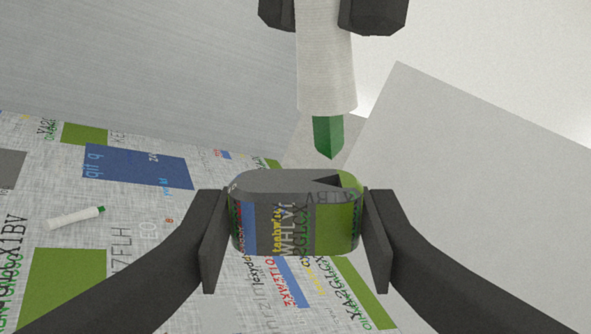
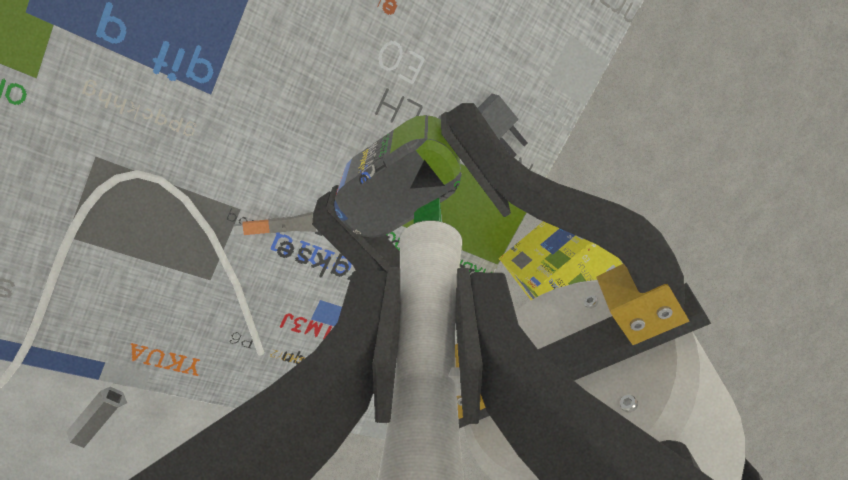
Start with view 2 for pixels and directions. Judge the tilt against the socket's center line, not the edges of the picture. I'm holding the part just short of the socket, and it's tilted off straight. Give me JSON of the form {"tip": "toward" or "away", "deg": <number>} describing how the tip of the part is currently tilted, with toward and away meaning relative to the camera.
{"tip": "toward", "deg": 8}
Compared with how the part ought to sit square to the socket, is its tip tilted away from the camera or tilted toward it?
Toward it
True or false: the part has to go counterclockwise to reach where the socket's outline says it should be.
True.
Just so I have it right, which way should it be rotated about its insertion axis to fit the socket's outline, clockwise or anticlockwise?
Anticlockwise
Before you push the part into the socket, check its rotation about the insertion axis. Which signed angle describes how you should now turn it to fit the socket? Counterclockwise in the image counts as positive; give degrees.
+30°
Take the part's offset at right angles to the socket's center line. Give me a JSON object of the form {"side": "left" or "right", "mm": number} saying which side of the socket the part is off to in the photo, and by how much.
{"side": "right", "mm": 1.4}
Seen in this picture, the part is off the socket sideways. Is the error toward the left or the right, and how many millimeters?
Toward the right, 1.4 mm
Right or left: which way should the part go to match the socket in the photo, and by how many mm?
Left, 1.4 mm
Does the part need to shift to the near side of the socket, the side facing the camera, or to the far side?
near
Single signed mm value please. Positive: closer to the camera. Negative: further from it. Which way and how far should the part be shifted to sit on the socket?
3.0
